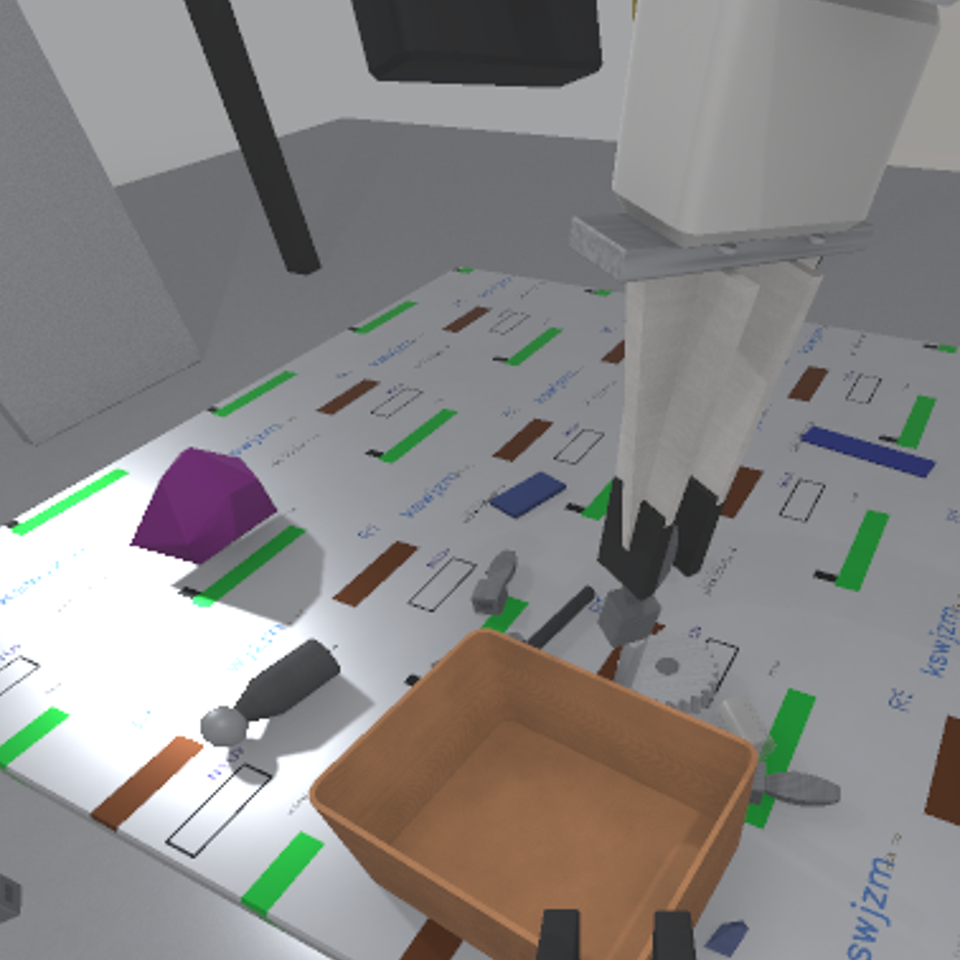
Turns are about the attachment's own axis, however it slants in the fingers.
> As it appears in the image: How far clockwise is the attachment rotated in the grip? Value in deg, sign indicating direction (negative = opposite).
12
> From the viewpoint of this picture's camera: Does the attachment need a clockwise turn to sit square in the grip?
no
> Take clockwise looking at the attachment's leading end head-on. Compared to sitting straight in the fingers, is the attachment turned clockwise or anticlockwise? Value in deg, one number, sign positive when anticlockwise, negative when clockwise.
12
